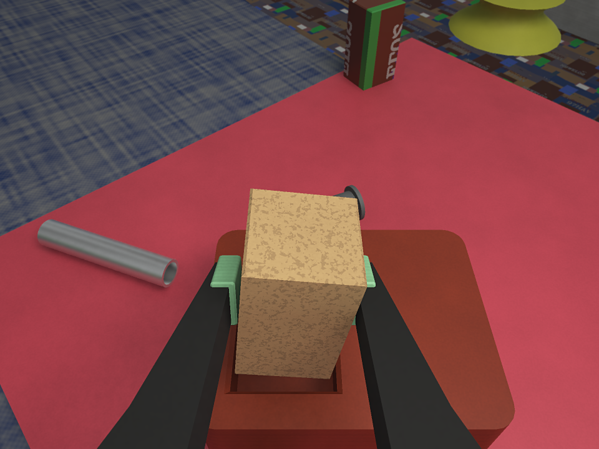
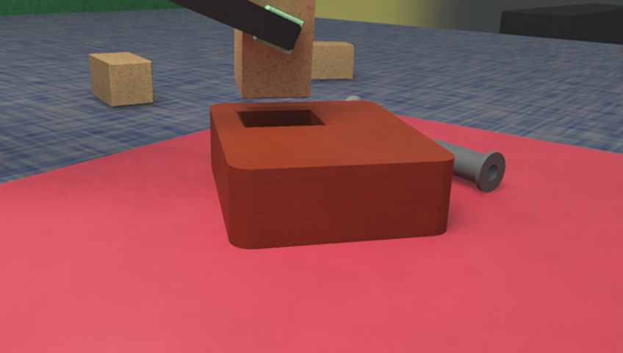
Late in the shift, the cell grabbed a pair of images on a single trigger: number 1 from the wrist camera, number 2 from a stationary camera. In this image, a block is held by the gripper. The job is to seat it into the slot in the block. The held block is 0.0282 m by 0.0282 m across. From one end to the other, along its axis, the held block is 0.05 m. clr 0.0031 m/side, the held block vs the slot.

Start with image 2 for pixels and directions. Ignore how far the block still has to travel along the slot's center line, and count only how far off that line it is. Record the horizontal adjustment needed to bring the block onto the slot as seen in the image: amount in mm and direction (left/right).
4.6 mm right
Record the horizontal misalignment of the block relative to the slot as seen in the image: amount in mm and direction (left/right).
4.6 mm left
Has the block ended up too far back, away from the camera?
No
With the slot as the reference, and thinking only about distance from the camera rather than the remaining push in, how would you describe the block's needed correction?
Further from the camera
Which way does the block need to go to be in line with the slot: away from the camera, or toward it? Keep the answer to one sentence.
It needs to go away from the camera.
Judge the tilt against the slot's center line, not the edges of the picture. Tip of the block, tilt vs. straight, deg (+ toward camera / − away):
-7.3°
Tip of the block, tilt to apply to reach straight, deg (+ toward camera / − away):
7.3°
